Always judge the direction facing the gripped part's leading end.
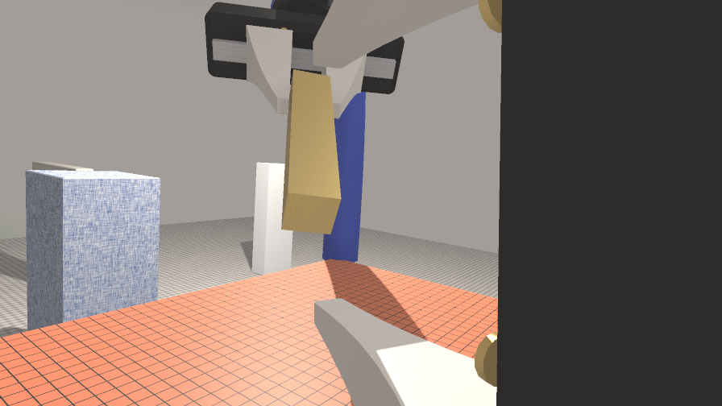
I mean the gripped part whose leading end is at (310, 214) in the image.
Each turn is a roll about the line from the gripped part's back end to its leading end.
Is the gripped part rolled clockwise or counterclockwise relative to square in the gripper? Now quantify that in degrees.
clockwise, 5 deg
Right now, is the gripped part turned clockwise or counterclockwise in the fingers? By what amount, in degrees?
clockwise, 5 deg
